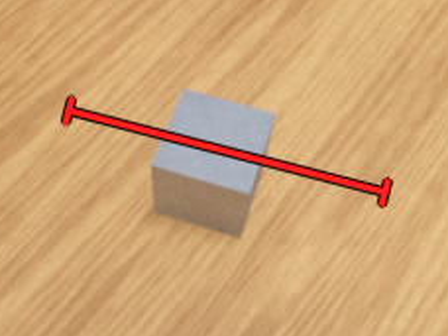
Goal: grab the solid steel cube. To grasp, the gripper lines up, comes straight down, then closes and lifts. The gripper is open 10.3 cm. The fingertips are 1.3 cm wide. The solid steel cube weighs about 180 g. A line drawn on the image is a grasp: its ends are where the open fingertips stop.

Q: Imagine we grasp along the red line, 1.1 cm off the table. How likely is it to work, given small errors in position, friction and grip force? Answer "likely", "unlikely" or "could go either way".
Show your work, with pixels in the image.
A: Open fingertips: (68, 110) and (384, 192)
Way in: clear.
The fingers overlap it by 1.7 cm from their tips.
Width at the pads: 2.8 cm
Once gripped, the pads press on it head-on.
Weight: about 180 g
Center of mass: (212, 165), 1.0 cm horizontally from the middle of where it's gripped
The pads can hold that.
Answer: likely
